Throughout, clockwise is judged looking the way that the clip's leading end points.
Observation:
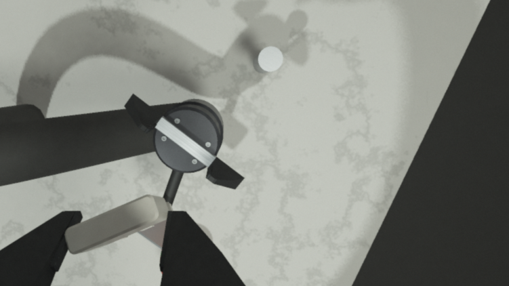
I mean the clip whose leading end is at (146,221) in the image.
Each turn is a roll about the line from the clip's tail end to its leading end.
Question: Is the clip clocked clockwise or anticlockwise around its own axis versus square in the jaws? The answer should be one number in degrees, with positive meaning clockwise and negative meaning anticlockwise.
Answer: -22.4
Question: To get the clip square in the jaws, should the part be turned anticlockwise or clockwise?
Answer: Clockwise
